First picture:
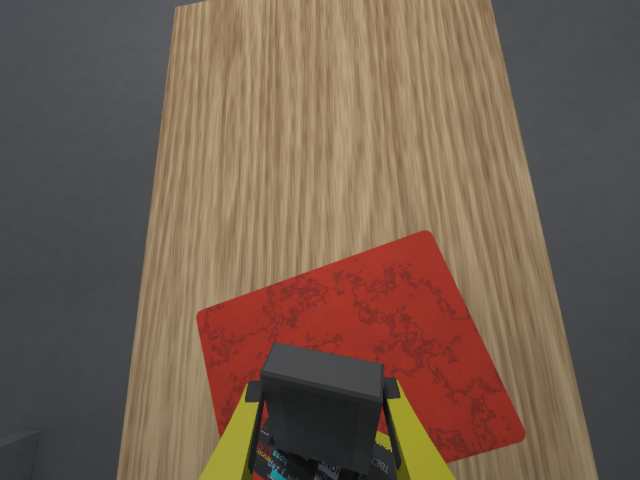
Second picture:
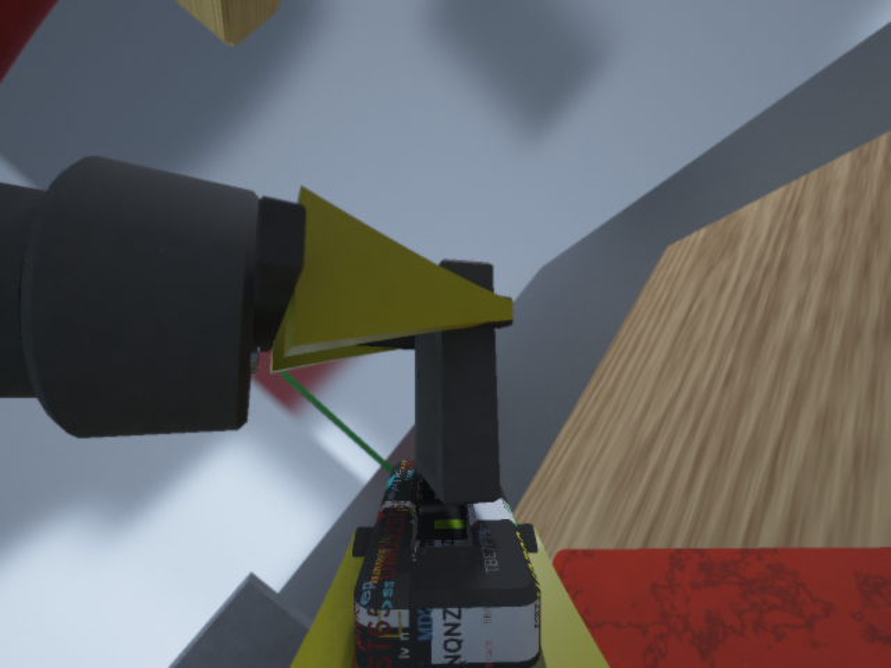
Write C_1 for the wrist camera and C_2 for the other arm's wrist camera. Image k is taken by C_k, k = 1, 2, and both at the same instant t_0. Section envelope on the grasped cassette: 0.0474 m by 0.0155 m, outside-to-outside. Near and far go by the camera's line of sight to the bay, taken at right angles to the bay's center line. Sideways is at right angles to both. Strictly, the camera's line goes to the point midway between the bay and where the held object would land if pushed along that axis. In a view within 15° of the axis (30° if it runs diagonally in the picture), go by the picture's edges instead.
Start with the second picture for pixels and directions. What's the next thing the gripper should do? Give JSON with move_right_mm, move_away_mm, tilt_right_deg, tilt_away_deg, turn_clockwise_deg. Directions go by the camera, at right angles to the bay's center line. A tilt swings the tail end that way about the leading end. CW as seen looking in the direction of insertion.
{"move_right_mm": -2.8, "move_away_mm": 0.1, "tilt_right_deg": 0, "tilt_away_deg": -11, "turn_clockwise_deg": 13}
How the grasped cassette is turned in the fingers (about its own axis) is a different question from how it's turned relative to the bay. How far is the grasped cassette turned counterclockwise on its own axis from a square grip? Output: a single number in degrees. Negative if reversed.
-14.6
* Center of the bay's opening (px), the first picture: (319, 452)
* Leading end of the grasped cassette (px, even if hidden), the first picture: (323, 444)
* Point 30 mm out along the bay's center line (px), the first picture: (329, 431)
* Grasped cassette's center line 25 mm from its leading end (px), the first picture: (323, 420)
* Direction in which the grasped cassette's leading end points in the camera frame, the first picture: [0.01, 0.86, 0.51]
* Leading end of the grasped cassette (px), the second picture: (449, 483)
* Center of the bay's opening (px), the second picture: (441, 496)
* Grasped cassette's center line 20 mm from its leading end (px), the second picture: (449, 419)
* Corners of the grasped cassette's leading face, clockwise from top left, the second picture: (418, 469), (451, 467), (494, 501), (446, 506)
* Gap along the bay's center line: 4.5 mm
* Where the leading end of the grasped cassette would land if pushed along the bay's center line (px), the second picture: (450, 496)
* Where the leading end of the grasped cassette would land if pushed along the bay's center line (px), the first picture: (321, 447)
